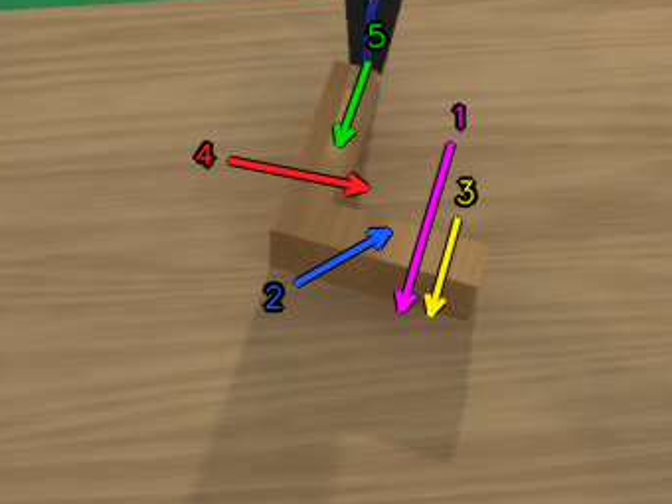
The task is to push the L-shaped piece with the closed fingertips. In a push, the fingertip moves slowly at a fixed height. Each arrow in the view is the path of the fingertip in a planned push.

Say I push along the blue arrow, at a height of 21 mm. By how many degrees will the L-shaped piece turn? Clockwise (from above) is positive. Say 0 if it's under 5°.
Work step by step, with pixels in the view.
The push goes from (297, 283) to (387, 231).
In the view, it goes mostly right.
The center of mass is at (355, 206). Projected to the push's height, it's at (355, 198).
The push's line passes below the center of mass.
Pushing right, below the center of mass, turns it counterclockwise.
Answer: -15
